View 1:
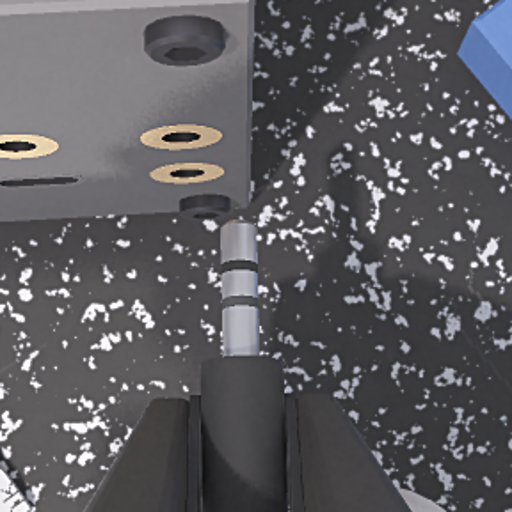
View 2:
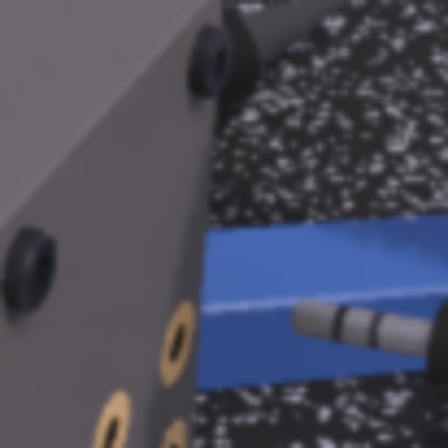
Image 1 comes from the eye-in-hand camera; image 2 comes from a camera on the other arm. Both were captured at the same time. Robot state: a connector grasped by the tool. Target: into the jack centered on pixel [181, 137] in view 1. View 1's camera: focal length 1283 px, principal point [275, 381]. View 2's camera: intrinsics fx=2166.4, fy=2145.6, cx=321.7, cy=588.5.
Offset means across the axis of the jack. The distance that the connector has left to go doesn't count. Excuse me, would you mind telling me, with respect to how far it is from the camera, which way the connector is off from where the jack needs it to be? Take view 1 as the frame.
Too near the camera
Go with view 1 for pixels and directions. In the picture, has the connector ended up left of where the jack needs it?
No
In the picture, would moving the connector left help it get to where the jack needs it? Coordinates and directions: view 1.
Yes
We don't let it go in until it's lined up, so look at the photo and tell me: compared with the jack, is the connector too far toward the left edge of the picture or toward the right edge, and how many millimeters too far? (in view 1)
Toward the right edge, 5 mm
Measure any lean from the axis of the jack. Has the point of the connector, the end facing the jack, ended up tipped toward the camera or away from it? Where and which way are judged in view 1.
Away from it
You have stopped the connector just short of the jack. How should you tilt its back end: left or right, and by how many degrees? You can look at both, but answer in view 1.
Right, 2°
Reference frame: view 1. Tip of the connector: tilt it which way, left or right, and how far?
2° to the left
